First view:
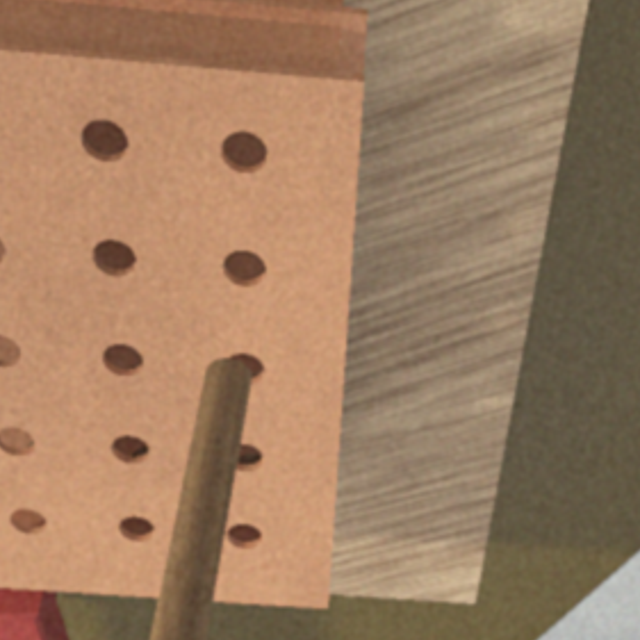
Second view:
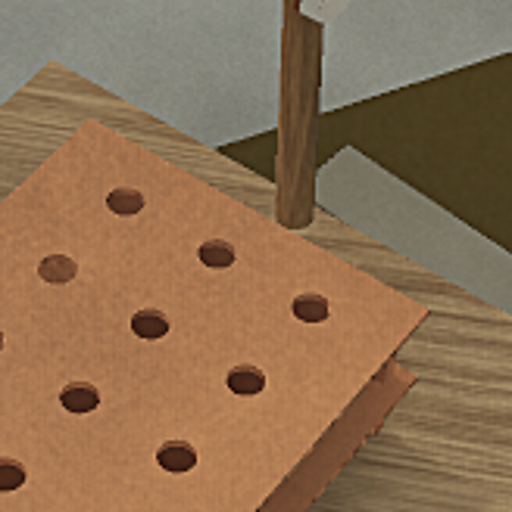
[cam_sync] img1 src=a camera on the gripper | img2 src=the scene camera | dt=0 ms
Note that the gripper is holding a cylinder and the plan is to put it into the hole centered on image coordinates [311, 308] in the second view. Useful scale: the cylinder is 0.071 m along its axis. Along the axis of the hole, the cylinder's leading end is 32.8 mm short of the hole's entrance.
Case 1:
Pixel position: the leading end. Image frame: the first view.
(228, 376)
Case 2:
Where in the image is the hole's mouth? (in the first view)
(244, 152)
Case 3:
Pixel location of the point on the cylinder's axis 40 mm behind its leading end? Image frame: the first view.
(180, 626)
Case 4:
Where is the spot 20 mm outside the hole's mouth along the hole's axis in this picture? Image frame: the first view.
(231, 241)
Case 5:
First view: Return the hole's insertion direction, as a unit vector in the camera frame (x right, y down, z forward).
[0.01, -0.77, 0.63]
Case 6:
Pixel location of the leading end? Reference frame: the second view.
(294, 215)
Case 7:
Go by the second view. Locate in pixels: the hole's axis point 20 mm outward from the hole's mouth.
(322, 226)
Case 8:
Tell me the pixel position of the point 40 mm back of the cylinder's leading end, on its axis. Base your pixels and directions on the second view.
(302, 26)
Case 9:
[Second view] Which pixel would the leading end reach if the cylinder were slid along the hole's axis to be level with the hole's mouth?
(277, 351)
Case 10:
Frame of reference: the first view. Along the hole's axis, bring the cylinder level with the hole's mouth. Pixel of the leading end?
(249, 221)
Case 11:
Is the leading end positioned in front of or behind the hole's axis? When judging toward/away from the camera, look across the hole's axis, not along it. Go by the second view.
In front
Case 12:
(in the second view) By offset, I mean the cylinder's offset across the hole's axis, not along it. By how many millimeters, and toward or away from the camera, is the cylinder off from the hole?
10 mm toward the camera.
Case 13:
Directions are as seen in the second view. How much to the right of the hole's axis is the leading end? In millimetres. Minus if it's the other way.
-4
